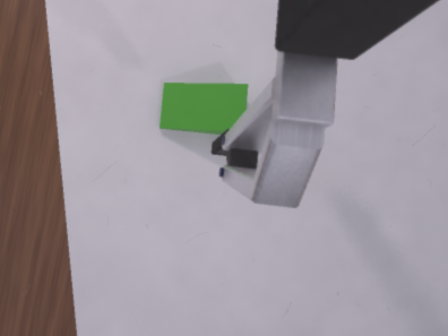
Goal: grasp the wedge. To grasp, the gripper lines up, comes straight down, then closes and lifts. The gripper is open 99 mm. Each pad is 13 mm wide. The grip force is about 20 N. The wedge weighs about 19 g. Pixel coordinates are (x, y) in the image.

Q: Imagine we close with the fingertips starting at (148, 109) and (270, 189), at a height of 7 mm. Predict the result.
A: It slips out of the fingers as they lift.
